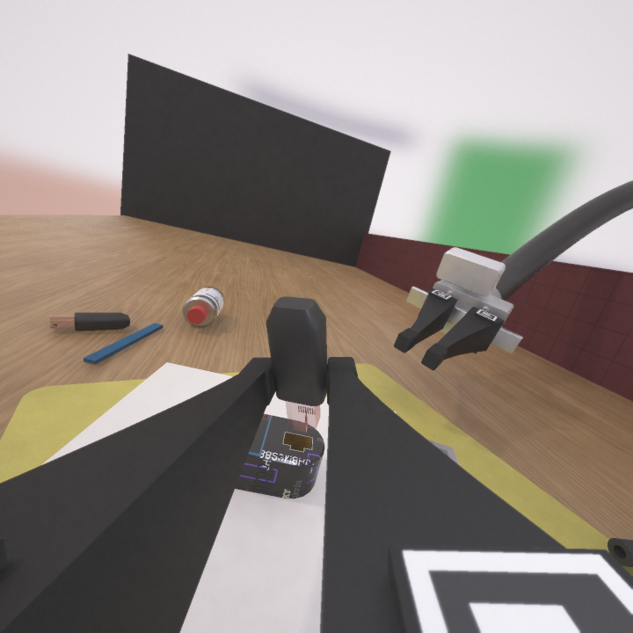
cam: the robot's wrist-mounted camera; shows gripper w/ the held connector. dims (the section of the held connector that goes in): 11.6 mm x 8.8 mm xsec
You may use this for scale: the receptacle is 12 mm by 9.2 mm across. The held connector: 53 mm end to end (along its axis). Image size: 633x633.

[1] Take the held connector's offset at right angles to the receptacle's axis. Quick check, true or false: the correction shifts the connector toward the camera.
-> False
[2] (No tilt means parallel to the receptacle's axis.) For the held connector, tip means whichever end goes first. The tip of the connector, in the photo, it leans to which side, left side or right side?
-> right
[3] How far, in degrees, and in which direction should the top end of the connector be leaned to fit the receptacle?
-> 13.4° to the right
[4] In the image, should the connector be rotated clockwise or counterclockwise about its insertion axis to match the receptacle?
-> counterclockwise
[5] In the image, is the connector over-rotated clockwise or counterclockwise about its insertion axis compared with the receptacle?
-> clockwise
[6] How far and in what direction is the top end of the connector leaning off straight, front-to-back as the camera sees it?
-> 15.2° toward the camera
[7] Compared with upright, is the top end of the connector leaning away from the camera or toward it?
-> toward
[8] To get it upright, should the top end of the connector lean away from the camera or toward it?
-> away
